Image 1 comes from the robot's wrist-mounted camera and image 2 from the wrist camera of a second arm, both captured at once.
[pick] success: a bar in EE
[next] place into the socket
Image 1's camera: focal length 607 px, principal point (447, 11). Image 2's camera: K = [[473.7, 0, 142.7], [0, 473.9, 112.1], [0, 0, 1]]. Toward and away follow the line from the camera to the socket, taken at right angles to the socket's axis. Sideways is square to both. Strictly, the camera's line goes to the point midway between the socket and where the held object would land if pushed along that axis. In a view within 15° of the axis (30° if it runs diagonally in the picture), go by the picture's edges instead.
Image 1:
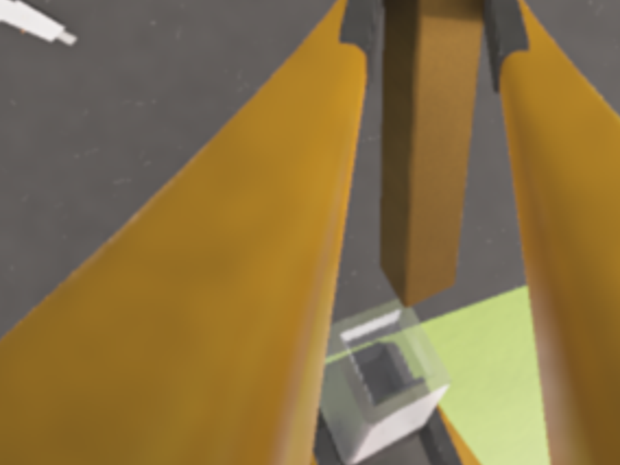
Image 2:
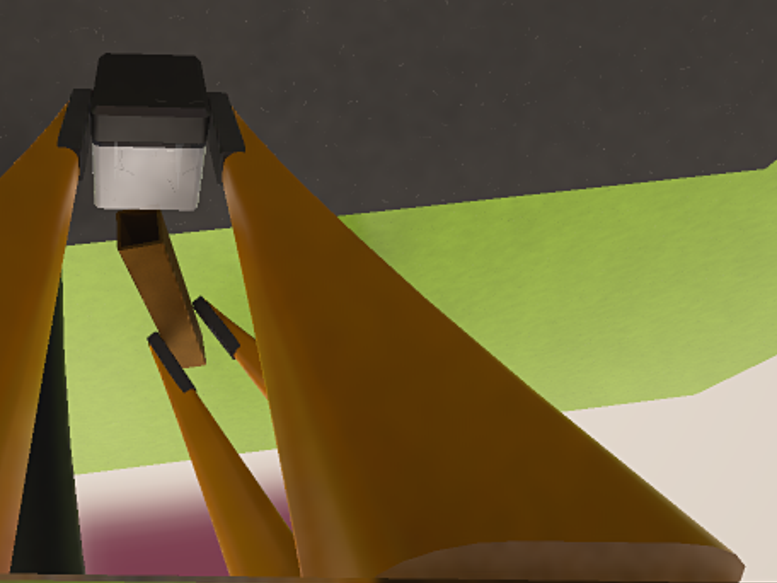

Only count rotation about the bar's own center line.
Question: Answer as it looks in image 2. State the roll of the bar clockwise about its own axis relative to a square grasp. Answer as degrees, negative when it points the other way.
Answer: 30
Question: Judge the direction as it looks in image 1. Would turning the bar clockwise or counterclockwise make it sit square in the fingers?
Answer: Clockwise
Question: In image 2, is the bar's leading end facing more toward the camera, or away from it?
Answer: Toward
